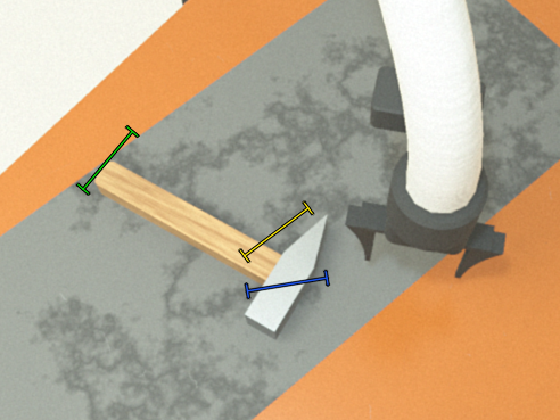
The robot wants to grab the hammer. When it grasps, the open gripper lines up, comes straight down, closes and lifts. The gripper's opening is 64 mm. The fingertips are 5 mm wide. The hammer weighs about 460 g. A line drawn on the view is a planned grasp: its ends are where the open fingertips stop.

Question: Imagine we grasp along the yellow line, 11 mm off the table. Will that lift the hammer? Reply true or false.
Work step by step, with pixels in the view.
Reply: Open fingertips: (244, 255) and (308, 208)
Way in: a finger hits the hammer at (241, 256).
Answer: false
